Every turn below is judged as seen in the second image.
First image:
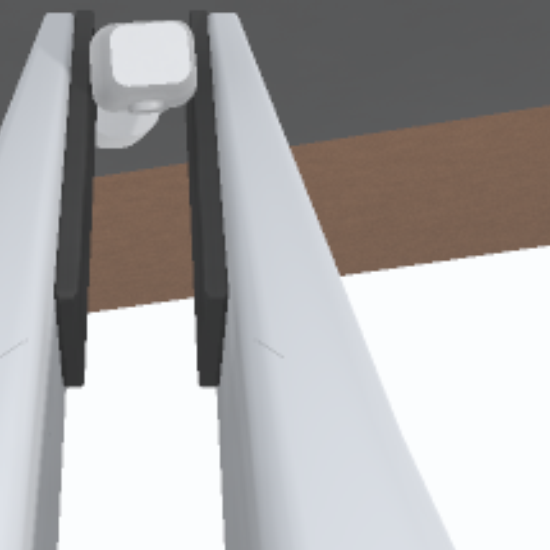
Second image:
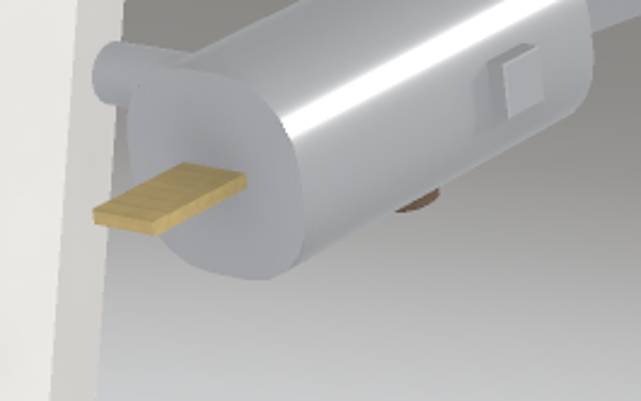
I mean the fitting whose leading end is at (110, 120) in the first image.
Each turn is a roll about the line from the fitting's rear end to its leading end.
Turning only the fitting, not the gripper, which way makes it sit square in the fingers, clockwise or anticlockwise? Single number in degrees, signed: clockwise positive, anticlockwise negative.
-5
